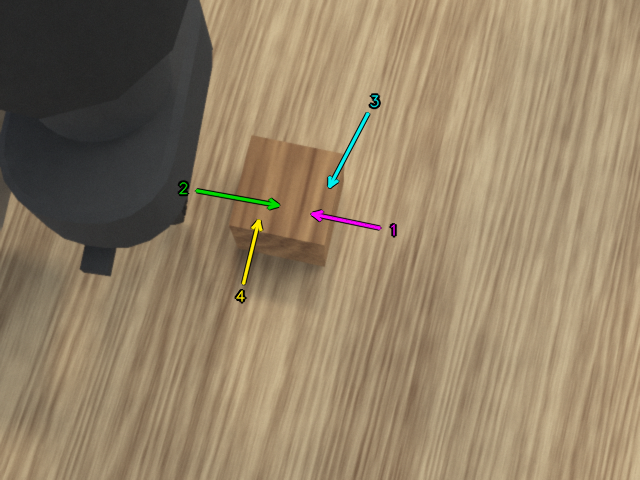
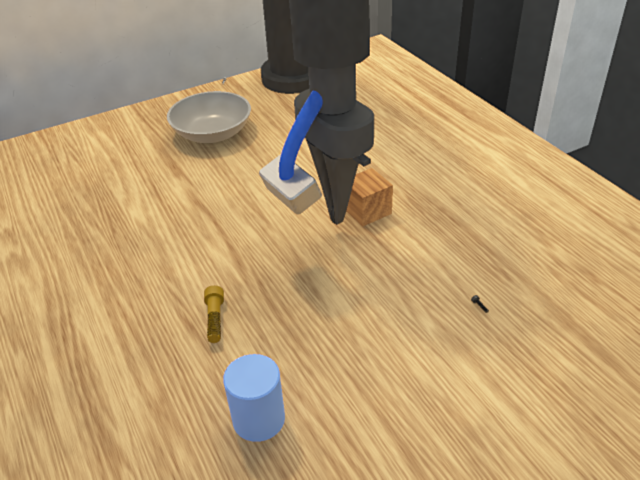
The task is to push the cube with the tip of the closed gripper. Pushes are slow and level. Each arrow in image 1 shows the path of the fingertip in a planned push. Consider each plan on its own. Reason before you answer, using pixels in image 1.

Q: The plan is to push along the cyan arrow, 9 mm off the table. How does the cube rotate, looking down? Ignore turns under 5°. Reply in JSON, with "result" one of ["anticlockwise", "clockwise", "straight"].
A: Center of mass: [289, 203]
Path: [367, 113] to [329, 186]
Looking along the push, its line passes 10 mm left of the center of mass.
Pushing on the left turns it clockwise.
Answer: {"result": "clockwise"}

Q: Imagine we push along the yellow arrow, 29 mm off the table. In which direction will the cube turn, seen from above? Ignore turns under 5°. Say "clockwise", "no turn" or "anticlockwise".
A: Center of mass: [289, 203]
Path: [243, 283] to [258, 221]
Looking along the push, its line passes 9 mm left of the center of mass.
Pushing on the left turns it clockwise.
Answer: clockwise
